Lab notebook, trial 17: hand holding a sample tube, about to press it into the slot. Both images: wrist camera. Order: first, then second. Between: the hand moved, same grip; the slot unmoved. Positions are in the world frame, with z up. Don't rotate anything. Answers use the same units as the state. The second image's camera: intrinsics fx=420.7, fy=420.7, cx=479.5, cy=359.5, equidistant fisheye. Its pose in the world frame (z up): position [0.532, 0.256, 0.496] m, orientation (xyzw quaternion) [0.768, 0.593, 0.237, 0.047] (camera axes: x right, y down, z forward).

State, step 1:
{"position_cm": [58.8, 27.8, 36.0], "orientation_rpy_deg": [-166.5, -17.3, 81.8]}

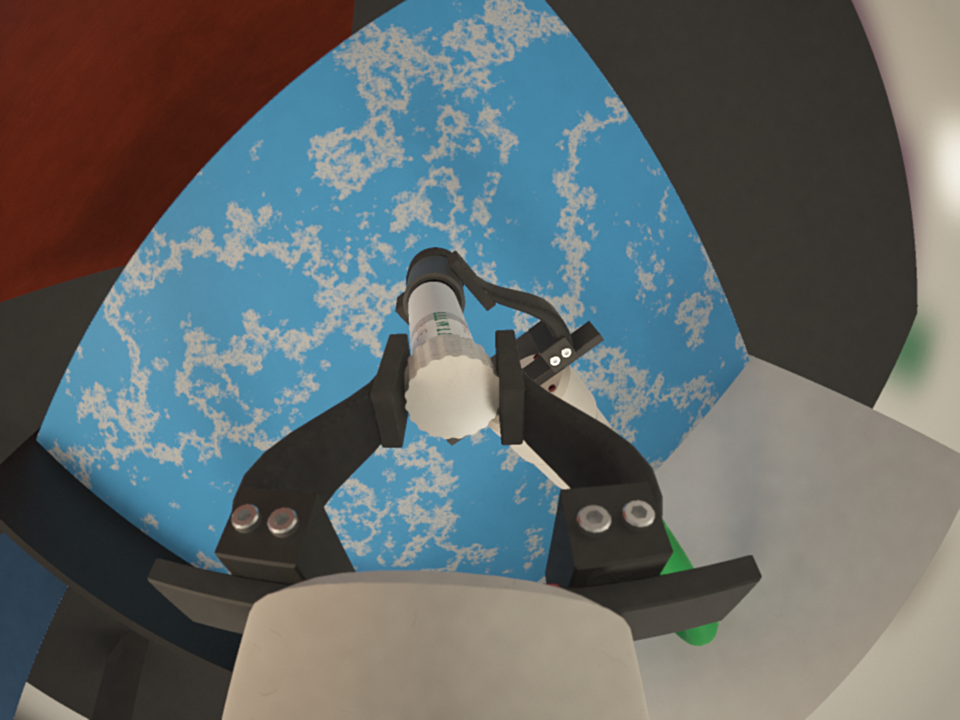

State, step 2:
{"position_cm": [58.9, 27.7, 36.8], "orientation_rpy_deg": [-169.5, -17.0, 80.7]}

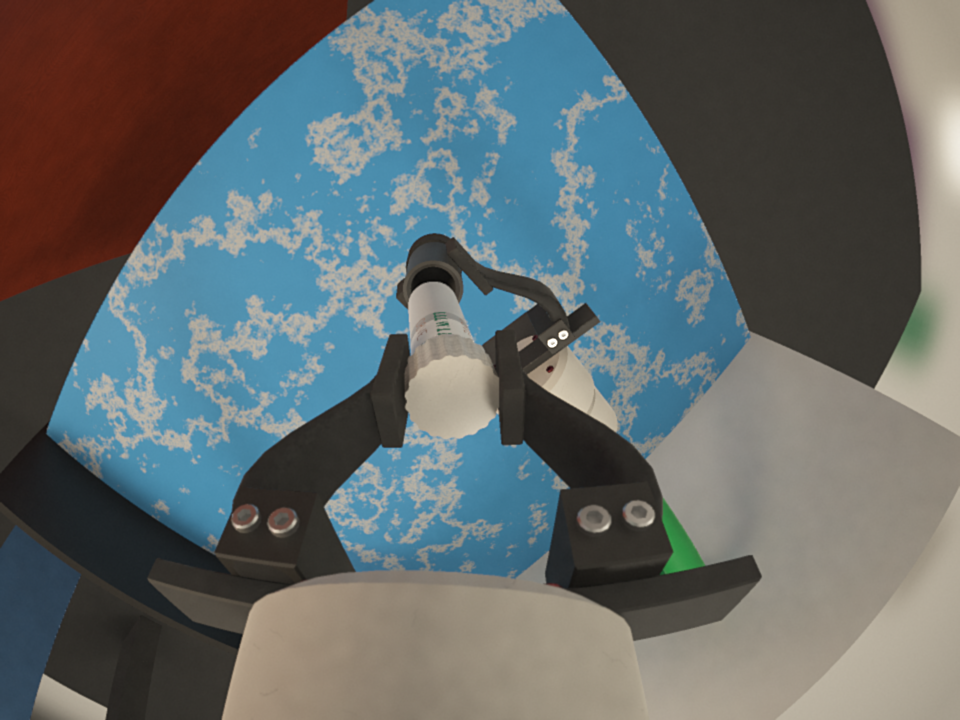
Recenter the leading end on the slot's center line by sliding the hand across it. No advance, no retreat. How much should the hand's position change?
[0.0, 0.0, 0.0]
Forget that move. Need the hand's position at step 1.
[58.8, 27.8, 36.0]
